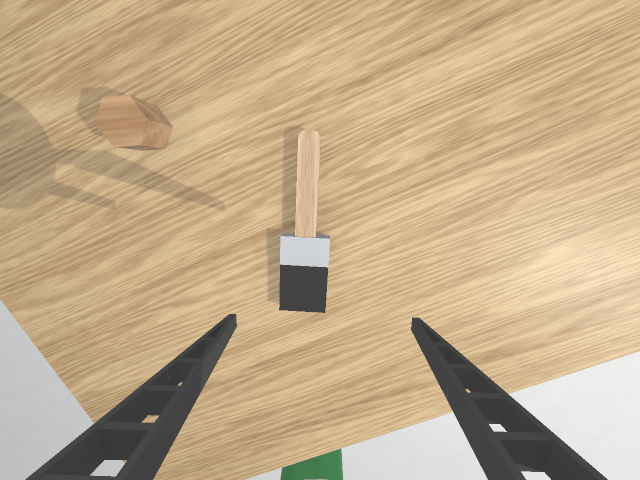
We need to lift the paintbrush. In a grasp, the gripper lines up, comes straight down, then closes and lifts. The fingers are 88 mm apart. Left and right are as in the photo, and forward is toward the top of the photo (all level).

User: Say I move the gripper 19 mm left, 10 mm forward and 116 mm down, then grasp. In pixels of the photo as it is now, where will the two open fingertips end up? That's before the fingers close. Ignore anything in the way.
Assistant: (254, 244) and (352, 245)

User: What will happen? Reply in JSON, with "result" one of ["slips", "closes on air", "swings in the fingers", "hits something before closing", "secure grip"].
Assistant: {"result": "secure grip"}
